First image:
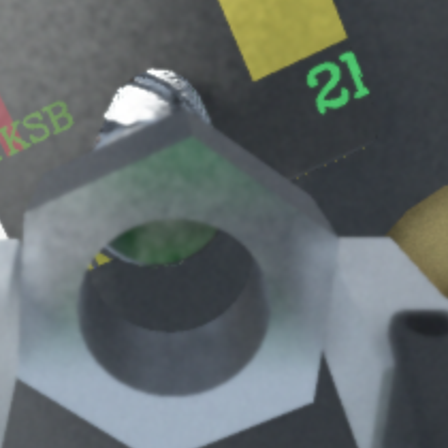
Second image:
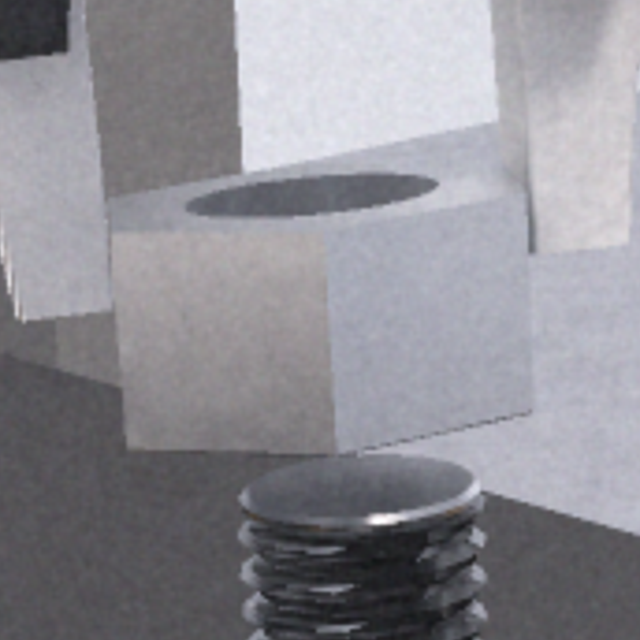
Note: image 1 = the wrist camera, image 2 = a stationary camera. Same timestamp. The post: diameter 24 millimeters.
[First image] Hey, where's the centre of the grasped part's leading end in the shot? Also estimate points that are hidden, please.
(169, 257)
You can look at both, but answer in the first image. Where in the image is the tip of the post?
(155, 195)
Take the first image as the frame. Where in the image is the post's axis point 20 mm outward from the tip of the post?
(155, 228)
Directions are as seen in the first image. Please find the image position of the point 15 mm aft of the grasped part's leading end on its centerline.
(172, 294)
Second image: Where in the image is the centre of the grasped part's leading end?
(322, 409)
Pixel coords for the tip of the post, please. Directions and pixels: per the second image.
(359, 484)
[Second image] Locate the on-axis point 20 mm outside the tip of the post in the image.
(352, 275)
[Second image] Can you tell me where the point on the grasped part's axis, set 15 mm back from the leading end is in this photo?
(313, 253)
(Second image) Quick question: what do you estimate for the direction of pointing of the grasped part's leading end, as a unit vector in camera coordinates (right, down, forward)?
[0.10, 0.91, 0.39]
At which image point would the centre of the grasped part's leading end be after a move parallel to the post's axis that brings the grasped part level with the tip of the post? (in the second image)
(325, 465)
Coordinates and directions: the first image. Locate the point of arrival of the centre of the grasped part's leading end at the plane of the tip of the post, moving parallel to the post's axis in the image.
(169, 246)
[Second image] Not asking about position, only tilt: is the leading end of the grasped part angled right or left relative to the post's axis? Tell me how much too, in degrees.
1 deg right
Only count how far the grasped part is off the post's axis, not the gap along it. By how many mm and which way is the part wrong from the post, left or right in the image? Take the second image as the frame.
3.3 mm left
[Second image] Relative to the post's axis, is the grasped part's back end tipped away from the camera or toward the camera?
away
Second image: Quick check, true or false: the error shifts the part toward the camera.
False
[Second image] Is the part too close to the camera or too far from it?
Too far
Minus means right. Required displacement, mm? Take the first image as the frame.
2.2 mm
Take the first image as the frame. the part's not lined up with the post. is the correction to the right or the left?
to the left
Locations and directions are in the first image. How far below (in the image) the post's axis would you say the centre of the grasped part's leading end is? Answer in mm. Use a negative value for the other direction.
8.1
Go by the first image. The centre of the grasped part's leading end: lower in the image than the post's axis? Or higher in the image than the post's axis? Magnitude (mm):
8.1 mm lower
